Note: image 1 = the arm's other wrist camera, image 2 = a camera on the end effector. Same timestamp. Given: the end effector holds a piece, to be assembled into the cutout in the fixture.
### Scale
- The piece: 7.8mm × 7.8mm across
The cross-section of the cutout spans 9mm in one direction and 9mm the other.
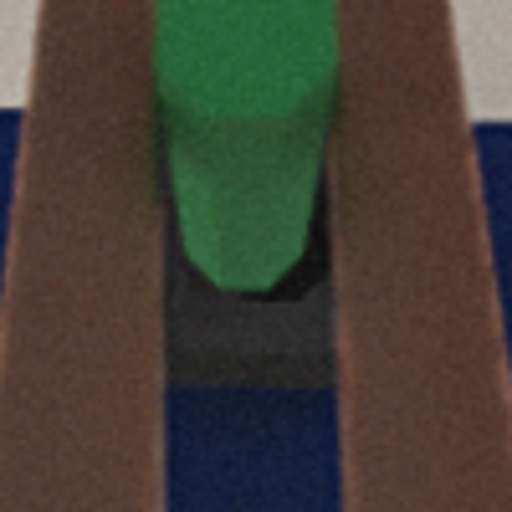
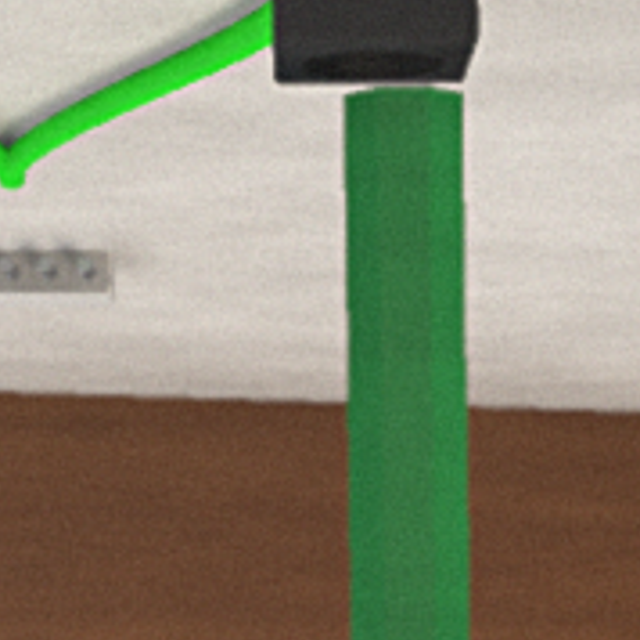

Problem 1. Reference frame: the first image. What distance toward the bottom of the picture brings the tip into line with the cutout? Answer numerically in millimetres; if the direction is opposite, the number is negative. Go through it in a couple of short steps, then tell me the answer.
Tip at (244, 229), cutout at (273, 233)
Gap along the axis ≈ 2.1 mm
Pushed straight in, it lands at (244, 232)
Its miss has a component of 0.5 px toward the top of the picture
Scale that way ≈ 14.98 px/mm
Offset = 0.5 / 14.98 = 0.0 mm
=> 0.0

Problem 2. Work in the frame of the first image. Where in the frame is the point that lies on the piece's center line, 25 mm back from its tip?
(244, 185)

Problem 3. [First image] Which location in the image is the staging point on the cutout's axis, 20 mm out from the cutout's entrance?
(274, 199)

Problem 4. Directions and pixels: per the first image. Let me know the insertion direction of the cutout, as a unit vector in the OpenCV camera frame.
[0.00, 0.33, 0.94]

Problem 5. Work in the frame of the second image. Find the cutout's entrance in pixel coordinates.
(372, 65)

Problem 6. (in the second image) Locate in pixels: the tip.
(403, 98)

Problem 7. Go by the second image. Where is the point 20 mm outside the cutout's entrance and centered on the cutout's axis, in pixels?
(378, 375)

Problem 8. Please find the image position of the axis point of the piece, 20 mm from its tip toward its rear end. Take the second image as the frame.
(407, 406)

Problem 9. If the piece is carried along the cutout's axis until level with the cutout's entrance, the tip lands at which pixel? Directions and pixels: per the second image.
(402, 65)
